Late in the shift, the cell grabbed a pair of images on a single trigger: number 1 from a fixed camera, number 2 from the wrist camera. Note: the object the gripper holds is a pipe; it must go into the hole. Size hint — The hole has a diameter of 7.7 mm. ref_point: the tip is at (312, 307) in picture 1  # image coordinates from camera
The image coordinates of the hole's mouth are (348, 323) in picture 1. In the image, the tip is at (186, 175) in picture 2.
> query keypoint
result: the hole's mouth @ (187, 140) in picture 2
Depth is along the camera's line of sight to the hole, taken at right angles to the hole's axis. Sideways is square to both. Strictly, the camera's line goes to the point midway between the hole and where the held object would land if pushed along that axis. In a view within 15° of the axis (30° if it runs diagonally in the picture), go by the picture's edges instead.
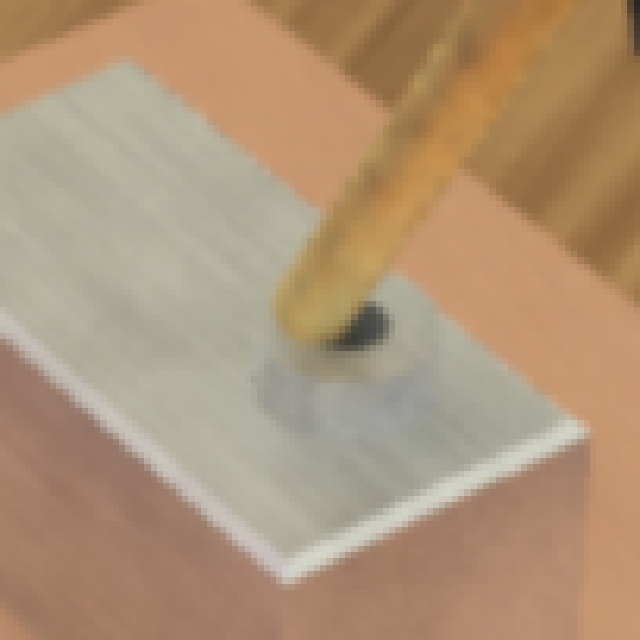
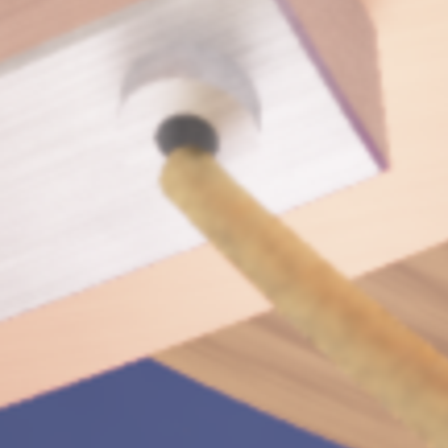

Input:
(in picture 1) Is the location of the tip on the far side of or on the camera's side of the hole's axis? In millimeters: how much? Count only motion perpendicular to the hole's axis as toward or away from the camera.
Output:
0 mm
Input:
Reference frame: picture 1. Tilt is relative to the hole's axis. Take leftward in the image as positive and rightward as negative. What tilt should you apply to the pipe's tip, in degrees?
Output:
-13°
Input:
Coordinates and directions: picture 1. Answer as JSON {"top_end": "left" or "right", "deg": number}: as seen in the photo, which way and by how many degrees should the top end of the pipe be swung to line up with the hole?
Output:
{"top_end": "left", "deg": 13}
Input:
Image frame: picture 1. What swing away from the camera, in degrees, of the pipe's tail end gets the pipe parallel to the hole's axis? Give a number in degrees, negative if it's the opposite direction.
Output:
29
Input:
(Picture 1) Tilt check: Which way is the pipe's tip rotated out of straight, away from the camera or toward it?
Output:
The tip is rotated 29° away from the camera.
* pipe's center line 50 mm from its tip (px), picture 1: (458, 92)
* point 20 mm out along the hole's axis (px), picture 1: (353, 144)
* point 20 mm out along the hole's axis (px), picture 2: (178, 262)
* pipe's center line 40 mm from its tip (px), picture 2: (393, 365)
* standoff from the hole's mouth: 2 mm
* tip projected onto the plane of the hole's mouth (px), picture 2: (187, 163)
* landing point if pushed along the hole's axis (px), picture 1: (311, 325)
